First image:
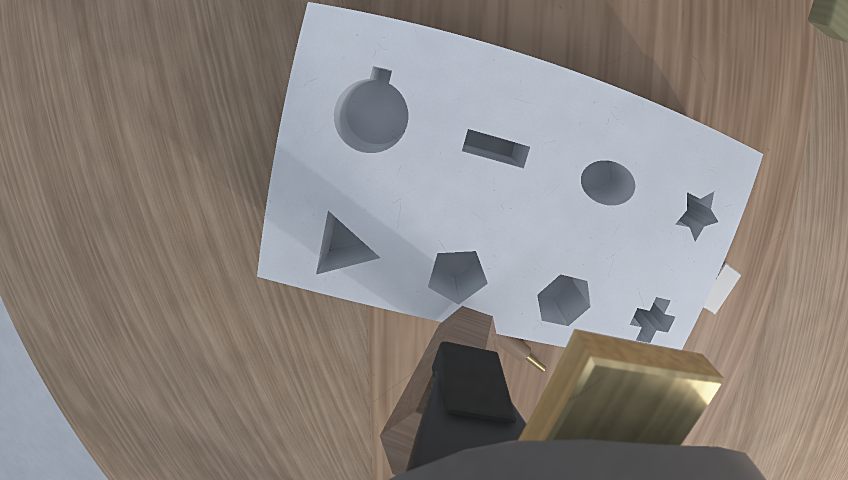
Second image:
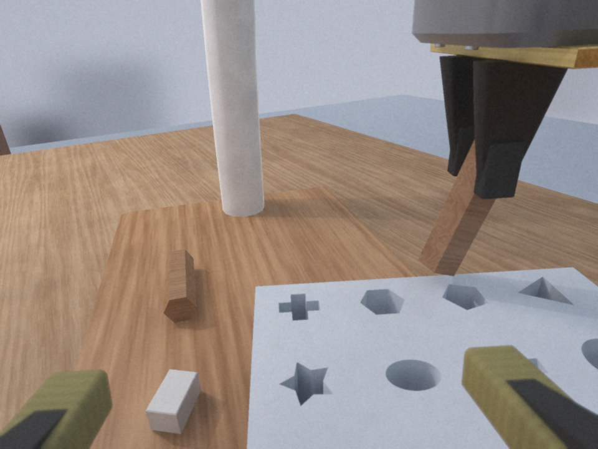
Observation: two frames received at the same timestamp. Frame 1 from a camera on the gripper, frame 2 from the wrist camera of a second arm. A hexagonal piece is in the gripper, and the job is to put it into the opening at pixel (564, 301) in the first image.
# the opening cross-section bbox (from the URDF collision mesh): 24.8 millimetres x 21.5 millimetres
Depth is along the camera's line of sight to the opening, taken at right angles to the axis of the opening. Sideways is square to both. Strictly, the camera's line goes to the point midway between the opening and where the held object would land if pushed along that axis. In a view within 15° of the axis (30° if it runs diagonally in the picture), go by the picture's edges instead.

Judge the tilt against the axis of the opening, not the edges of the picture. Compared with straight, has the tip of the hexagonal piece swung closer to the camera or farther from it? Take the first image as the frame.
farther
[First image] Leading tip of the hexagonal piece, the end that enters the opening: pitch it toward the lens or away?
Toward the lens
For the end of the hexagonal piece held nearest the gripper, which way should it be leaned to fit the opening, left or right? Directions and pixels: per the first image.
right
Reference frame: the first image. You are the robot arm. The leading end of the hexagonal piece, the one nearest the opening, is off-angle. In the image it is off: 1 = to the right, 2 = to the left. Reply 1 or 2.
1
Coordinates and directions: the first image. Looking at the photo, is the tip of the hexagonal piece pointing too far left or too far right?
It's pointing too far right.
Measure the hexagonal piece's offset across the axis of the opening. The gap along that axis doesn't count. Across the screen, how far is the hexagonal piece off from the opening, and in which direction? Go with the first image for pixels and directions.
40.1 mm to the left
